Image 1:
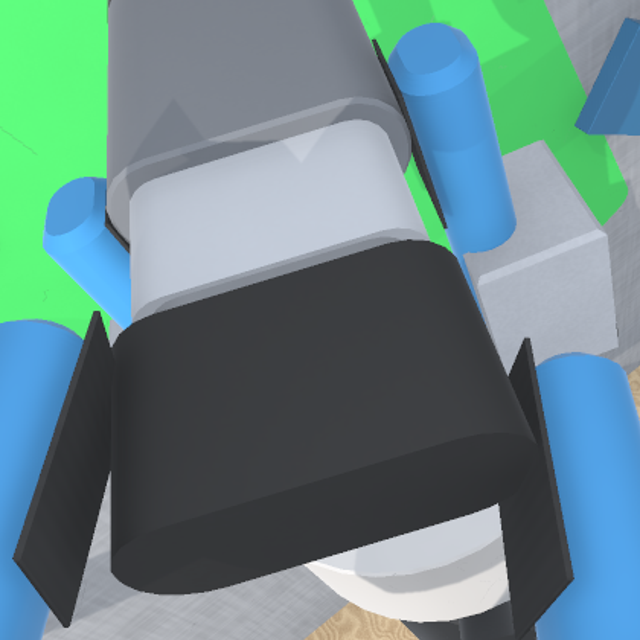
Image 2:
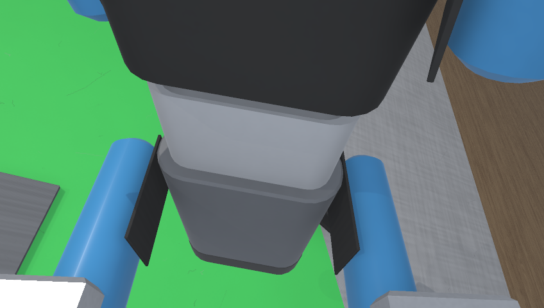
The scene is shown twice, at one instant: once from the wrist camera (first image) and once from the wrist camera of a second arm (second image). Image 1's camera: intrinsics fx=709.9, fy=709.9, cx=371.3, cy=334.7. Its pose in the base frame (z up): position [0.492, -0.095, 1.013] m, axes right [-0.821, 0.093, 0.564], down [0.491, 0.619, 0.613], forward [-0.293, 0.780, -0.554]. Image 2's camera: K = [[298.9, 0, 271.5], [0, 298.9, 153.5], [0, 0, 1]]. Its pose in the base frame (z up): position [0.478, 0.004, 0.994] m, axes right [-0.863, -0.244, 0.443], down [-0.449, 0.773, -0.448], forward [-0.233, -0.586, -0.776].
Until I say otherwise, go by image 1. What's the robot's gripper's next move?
It's lined up and straight, so slide it straight on.

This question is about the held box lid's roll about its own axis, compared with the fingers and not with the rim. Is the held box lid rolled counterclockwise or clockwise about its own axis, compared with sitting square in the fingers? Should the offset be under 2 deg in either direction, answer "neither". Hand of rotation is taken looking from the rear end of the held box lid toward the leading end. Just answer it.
Counterclockwise
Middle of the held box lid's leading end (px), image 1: (290, 323)
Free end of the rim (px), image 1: (286, 298)
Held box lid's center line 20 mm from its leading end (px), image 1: (321, 477)
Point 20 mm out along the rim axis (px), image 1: (315, 442)
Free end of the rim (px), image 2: (255, 84)
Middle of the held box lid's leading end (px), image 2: (256, 65)
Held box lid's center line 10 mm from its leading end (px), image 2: (260, 2)
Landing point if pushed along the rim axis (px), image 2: (255, 84)
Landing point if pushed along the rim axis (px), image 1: (285, 298)
